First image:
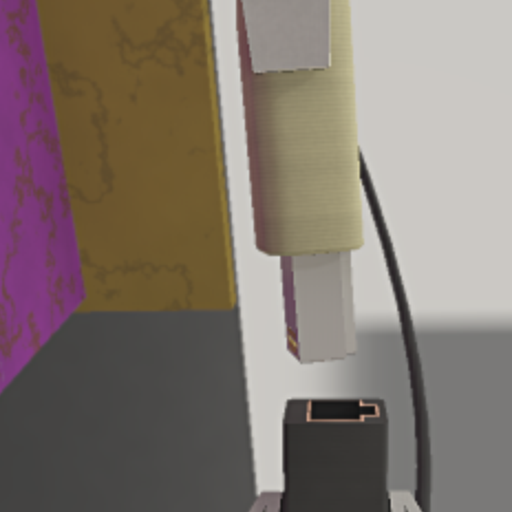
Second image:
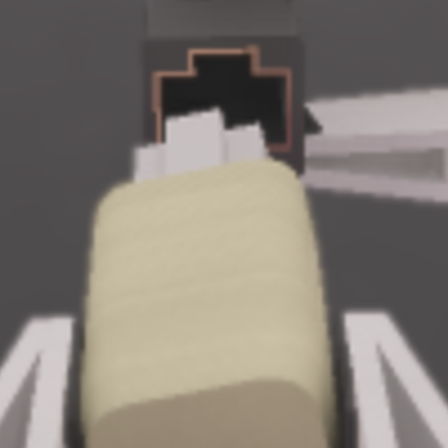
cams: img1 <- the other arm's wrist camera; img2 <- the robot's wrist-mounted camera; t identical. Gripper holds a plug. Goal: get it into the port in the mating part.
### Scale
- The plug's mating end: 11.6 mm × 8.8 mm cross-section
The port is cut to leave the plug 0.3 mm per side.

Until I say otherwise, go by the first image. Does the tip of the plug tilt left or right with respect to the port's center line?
right
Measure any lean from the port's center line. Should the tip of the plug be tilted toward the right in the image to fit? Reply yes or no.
no
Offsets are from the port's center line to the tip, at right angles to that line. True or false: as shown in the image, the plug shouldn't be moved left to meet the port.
True
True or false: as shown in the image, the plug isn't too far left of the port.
False
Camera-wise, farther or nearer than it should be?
Farther
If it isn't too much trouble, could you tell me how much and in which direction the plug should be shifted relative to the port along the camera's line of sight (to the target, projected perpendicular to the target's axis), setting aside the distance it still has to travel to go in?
1.9 mm toward the camera
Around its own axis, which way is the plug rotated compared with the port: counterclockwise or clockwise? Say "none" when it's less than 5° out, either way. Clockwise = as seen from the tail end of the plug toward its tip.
counterclockwise
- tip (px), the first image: (316, 354)
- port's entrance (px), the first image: (335, 410)
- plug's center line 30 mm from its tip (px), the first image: (300, 137)
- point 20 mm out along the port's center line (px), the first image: (335, 271)
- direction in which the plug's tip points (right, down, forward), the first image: [0.07, 0.96, 0.29]
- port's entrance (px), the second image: (224, 110)
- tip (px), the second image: (205, 167)
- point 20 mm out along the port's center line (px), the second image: (228, 184)
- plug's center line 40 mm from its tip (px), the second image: (210, 383)
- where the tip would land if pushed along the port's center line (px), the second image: (205, 139)
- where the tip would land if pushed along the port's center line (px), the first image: (316, 407)
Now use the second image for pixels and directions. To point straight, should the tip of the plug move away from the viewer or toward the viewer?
away
